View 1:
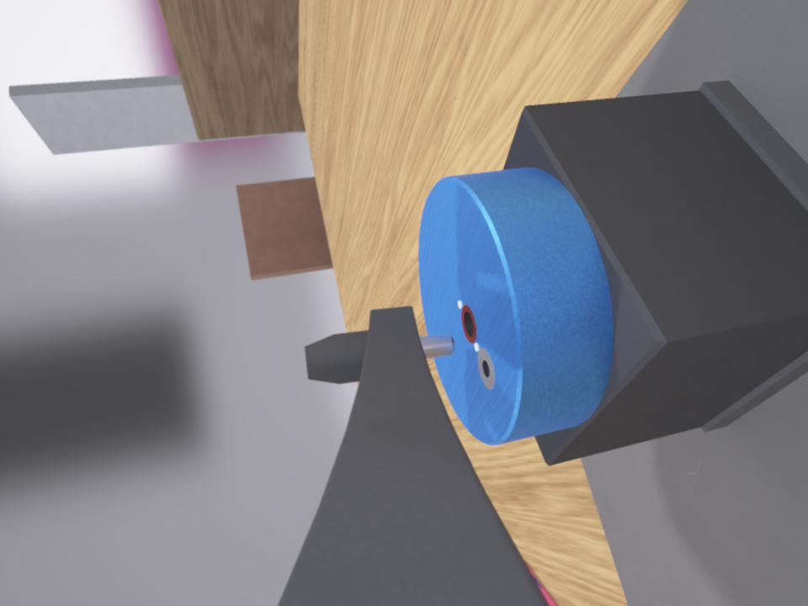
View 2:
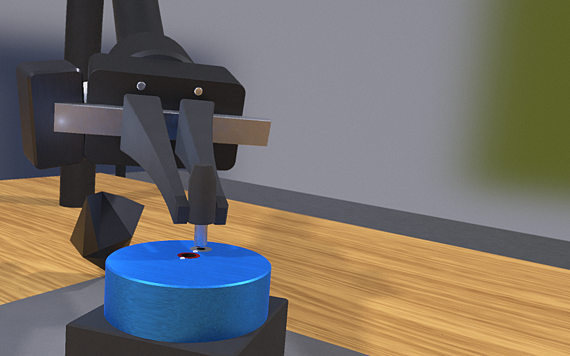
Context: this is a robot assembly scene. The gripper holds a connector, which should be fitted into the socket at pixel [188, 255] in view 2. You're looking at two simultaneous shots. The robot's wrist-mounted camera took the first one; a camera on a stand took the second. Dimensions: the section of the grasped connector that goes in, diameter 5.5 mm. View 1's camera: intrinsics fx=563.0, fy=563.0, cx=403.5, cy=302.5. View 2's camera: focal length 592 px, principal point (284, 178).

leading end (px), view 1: (452, 344)
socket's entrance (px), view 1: (468, 324)
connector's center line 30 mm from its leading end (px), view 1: (329, 360)
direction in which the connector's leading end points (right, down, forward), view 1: [0.97, -0.11, 0.20]
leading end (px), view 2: (200, 246)
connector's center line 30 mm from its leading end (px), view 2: (202, 177)
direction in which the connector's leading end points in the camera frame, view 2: [-0.06, 0.98, 0.20]
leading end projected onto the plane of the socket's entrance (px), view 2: (199, 255)
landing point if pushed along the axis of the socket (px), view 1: (468, 341)
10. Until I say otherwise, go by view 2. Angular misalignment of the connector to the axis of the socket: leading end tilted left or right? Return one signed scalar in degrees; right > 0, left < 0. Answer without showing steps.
1
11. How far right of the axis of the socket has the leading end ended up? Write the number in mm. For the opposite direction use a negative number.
4.8
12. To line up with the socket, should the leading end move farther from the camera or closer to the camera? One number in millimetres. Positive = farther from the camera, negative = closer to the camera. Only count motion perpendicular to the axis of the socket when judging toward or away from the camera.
-0.5
